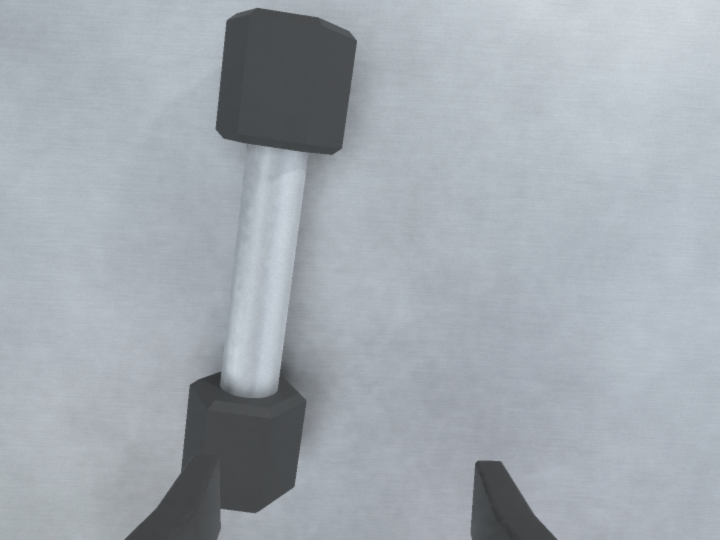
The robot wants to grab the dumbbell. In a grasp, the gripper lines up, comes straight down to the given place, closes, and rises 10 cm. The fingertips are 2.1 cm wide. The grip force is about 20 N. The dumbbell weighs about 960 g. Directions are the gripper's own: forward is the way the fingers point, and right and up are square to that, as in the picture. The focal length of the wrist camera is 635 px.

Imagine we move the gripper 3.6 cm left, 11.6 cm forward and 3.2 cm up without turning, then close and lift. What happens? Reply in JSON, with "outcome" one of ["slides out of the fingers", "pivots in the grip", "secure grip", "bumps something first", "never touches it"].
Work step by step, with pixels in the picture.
Open fingertips: [190, 268] and [340, 272]
Their height above the table: 1.6 cm
Way in: clear.
The fingers overlap it by 1.7 cm from their tips.
Width at the pads: 2.6 cm
Once gripped, the pads press on it about 5° from head-on.
Weight: about 960 g
Center of mass: [263, 271], 0.1 cm horizontally from the middle of where it's gripped
The pads can hold that.
Answer: {"outcome": "secure grip"}
